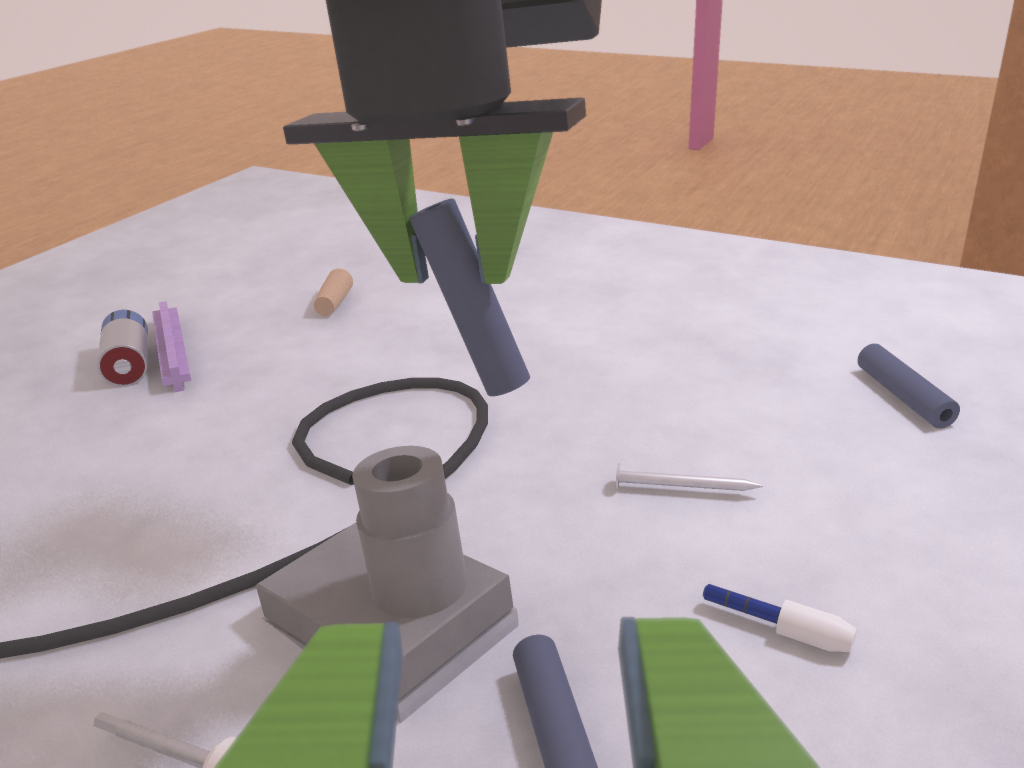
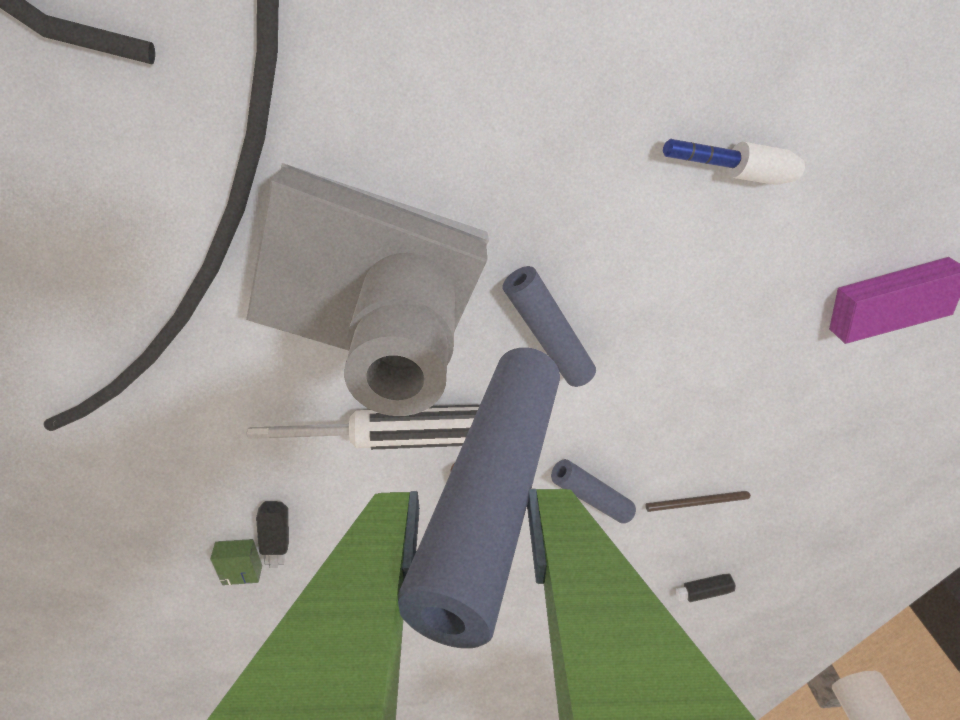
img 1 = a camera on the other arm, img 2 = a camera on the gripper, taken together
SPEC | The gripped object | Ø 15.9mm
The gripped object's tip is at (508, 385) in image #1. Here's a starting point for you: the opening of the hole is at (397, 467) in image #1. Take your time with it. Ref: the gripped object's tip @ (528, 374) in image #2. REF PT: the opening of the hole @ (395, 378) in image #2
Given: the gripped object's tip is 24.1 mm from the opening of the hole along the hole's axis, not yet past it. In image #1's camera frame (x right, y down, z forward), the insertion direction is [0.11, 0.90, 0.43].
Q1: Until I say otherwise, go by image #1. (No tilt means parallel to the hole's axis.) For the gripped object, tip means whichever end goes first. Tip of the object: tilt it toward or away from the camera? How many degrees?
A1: Away, 9°

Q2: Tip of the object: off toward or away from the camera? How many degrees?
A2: Toward, 9°

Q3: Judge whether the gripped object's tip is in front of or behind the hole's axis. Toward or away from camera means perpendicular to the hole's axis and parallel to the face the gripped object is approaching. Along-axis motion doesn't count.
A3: Behind

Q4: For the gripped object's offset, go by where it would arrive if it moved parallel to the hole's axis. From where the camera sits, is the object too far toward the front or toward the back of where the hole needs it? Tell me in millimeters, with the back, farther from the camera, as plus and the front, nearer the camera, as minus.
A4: +1.0 mm

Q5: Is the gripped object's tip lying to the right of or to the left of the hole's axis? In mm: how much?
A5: Right, 42.2 mm

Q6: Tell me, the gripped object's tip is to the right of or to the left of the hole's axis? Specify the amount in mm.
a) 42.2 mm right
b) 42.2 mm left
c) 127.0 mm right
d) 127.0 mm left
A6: a

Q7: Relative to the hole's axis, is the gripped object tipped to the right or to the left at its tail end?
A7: Left

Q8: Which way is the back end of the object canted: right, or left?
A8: It's canted left.

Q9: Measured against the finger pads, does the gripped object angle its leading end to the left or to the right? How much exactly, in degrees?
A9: Right, 17°
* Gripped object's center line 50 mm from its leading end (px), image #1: (449, 250)
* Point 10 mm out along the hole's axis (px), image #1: (392, 442)
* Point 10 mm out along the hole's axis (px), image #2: (392, 400)
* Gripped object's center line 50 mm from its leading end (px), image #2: (470, 540)
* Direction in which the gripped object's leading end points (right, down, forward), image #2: [0.28, -0.56, 0.78]
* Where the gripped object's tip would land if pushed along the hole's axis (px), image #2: (519, 321)
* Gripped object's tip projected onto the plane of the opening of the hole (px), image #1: (516, 446)

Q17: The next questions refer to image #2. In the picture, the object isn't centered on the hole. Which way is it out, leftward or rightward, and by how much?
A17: Rightward, 36.3 mm

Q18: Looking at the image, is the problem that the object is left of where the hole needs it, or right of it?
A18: It's right of it.

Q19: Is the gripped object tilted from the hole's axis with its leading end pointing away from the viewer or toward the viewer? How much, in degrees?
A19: 0°
